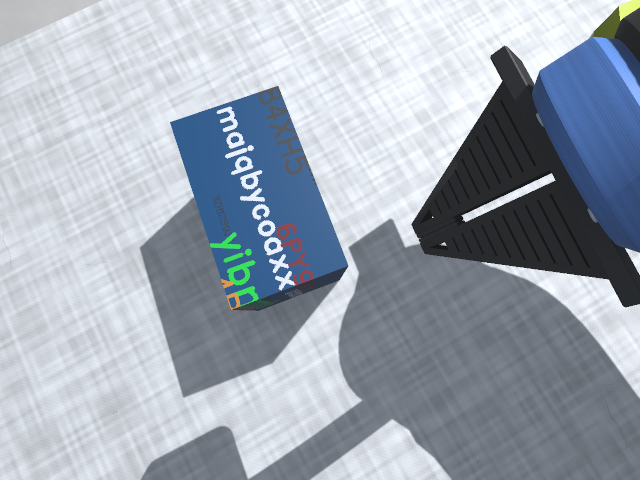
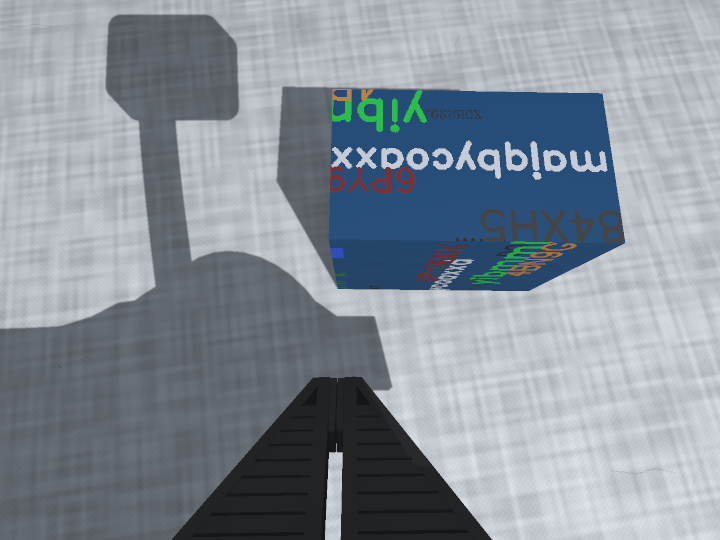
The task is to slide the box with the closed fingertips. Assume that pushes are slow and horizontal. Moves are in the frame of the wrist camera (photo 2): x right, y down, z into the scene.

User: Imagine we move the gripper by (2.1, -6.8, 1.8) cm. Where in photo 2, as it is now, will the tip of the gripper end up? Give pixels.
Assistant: (400, 175)

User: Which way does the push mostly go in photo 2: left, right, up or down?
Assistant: up

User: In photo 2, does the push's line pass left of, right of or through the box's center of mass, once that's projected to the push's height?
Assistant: Left of it

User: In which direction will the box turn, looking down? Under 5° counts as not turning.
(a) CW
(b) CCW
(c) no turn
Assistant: a

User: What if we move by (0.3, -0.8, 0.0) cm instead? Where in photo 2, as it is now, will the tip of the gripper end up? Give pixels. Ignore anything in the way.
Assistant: (346, 362)

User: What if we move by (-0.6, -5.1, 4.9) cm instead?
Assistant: (328, 233)

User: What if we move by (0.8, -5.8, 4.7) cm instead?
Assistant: (364, 214)
